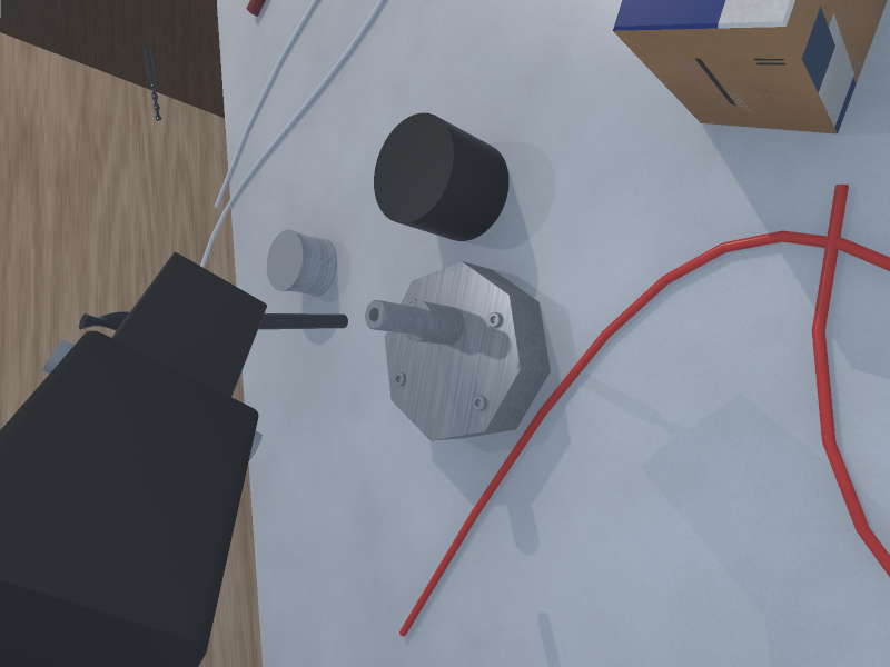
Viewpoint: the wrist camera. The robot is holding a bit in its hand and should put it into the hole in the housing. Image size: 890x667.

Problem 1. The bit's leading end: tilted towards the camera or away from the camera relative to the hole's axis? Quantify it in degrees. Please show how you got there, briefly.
Leading end at [344, 321]
50 mm back along its center line: [158, 321]
If it were straight, that would be at [150, 296]
The difference has a component of 9.7 px towards the camera
At about 2.18 px/mm, that's 9.7 / 2.18 = 4.4 mm
Its rear end leans asin(4.4 / 50) = 5° that way, so its leading end points away from the camera
Answer: 5° away
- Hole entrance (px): [374, 314]
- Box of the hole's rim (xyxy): [369, 307, 379, 321]
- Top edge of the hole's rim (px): [375, 307]
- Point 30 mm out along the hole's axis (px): [281, 301]
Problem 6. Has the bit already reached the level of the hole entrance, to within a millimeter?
No
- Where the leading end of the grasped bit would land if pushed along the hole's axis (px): [375, 325]
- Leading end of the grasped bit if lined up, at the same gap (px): [342, 310]
